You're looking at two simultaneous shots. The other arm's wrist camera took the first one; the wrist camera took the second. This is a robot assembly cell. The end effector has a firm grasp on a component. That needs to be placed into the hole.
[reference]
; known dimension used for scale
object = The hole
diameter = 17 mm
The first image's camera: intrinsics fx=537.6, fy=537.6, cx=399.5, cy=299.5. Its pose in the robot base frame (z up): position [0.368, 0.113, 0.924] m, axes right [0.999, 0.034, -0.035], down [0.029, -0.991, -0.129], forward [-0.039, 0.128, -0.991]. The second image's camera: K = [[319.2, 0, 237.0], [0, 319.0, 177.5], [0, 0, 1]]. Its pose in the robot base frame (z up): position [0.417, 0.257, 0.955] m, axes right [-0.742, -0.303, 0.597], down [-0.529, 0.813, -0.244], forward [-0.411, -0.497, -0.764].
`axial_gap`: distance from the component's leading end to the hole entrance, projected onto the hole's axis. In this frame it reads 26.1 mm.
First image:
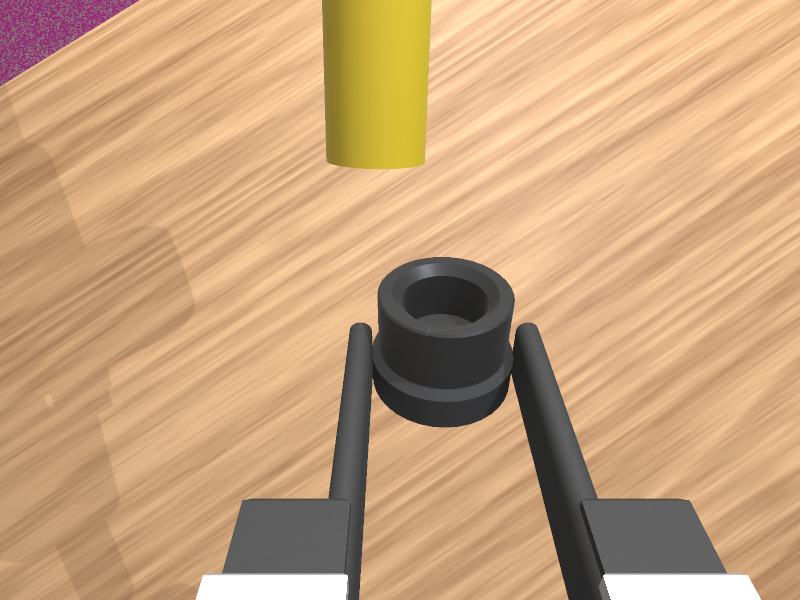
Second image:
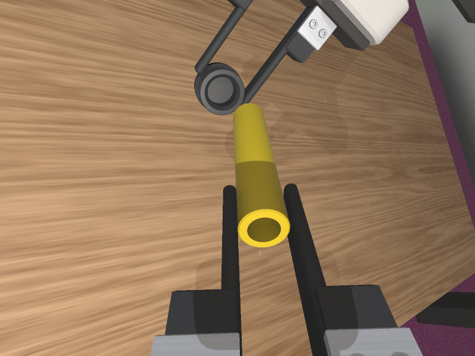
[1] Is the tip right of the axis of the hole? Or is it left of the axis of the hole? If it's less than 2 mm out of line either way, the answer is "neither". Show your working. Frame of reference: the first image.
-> Tip at (375, 161), hole at (445, 291)
Gap along the axis ≈ 26.1 mm
Pushed straight in, it lands at (379, 288)
Its miss has a component of 66.4 px left
Scale that way ≈ 5.14 px/mm
Offset = 66.4 / 5.14 = 12.9 mm
Answer: left
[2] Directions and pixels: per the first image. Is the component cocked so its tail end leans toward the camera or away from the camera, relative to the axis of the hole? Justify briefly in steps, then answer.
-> If it were straight, the component would be seen about 68° from end-on
It's seen about 82° from end-on
Its tail end leans 82 - 68 = 14° away from the camera, so its tip points toward the camera
Answer: away
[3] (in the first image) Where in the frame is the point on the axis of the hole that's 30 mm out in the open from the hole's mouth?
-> (455, 140)
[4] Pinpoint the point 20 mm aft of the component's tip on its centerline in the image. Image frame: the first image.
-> (376, 26)
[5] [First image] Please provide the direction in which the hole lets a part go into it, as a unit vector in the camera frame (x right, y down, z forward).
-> [0.00, 0.80, 0.59]
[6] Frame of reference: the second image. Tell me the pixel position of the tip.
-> (248, 118)
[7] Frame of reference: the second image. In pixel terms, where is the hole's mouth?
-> (222, 92)
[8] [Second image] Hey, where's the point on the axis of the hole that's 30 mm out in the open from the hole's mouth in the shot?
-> (231, 103)
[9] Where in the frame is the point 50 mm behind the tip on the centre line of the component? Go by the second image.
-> (255, 170)
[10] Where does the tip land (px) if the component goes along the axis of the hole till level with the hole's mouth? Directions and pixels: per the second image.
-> (238, 107)
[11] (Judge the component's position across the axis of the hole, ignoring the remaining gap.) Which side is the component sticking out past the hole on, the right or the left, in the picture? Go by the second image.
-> right
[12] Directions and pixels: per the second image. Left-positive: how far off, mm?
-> -9.5 mm
